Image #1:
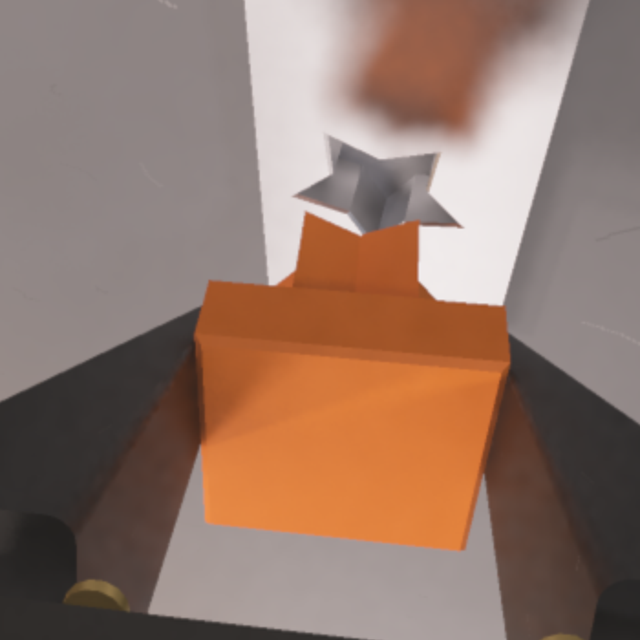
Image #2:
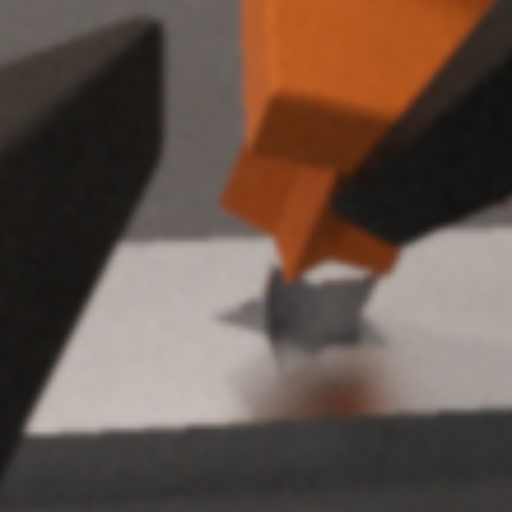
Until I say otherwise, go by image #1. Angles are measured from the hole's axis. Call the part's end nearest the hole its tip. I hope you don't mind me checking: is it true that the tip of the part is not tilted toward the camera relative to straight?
Yes

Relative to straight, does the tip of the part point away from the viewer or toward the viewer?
away

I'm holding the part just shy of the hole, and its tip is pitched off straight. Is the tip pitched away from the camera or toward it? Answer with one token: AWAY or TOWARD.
AWAY

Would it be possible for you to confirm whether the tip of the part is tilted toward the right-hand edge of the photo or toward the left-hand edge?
It is tilted toward the left-hand edge.
